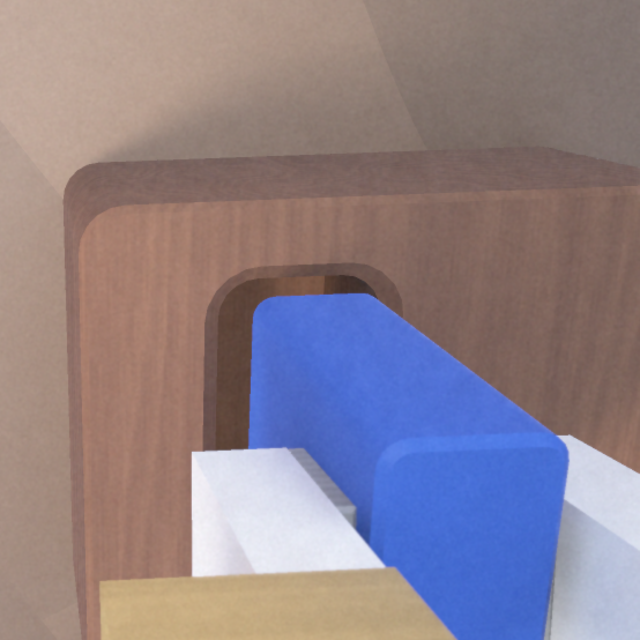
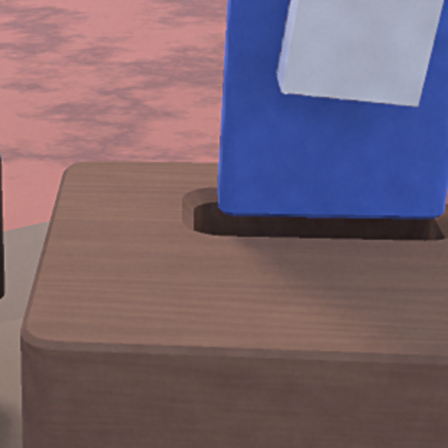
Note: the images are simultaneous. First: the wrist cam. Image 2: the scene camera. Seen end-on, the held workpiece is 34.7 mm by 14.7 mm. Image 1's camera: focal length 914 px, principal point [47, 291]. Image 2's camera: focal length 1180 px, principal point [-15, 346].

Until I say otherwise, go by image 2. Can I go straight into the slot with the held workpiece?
Yes. It's lined up and straight, so guide it straight in.
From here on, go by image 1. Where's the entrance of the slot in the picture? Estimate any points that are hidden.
[298, 437]
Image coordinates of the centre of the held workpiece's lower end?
[308, 432]
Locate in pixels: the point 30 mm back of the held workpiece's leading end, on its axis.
[414, 578]
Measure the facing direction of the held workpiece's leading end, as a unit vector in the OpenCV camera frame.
[-0.03, -0.28, 0.96]
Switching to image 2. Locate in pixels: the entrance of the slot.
[315, 212]
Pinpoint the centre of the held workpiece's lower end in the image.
[326, 203]
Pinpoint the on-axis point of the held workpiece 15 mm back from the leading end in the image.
[335, 112]
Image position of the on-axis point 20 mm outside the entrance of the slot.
[327, 91]
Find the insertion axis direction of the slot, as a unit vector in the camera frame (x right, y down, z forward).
[0.03, 0.89, 0.45]
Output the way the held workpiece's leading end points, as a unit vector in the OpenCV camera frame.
[0.04, 0.89, 0.45]
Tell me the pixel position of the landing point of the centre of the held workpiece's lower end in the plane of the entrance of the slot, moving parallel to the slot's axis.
[325, 213]
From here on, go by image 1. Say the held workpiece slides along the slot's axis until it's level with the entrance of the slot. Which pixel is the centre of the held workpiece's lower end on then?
[304, 426]
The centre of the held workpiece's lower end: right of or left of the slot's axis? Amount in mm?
Right, 0.6 mm
